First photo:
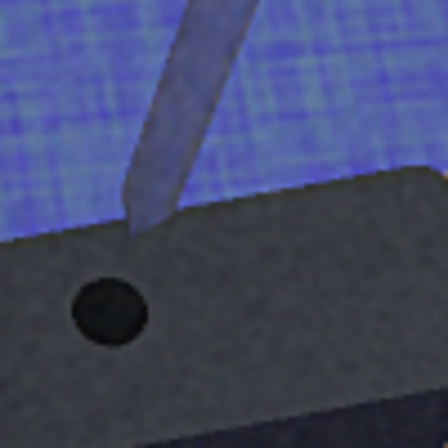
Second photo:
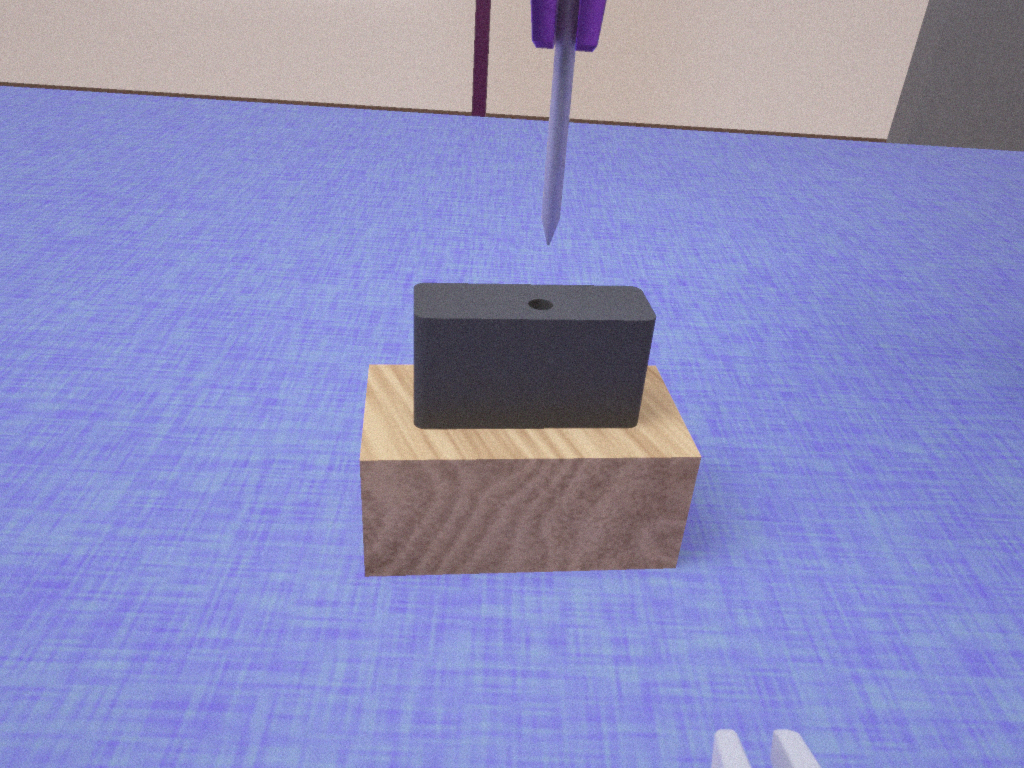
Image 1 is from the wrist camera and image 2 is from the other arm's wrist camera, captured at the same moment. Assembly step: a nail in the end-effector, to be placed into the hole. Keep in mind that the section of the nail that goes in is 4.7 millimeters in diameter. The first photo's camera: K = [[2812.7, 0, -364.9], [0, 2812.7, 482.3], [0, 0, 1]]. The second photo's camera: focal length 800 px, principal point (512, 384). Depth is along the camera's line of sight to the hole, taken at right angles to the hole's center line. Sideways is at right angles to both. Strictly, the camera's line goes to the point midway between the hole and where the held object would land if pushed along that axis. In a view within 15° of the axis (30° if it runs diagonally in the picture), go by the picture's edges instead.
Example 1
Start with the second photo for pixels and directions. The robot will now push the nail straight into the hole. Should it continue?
Yes. It's lined up and straight, so push it straight in.
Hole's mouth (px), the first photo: (110, 311)
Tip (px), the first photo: (134, 234)
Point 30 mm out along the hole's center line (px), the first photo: (169, 152)
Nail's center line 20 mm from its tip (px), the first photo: (179, 117)
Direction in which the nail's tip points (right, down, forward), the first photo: [0.00, 0.36, 0.93]
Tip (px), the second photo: (548, 244)
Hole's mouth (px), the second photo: (540, 304)
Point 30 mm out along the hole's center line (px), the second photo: (550, 193)
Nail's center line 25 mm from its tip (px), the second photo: (556, 145)
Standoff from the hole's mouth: 16.5 mm
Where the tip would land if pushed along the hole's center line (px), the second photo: (542, 303)
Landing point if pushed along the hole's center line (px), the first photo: (104, 317)
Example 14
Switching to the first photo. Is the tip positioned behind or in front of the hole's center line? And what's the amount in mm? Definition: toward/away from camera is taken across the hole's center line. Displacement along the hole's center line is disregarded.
0.6 mm in front
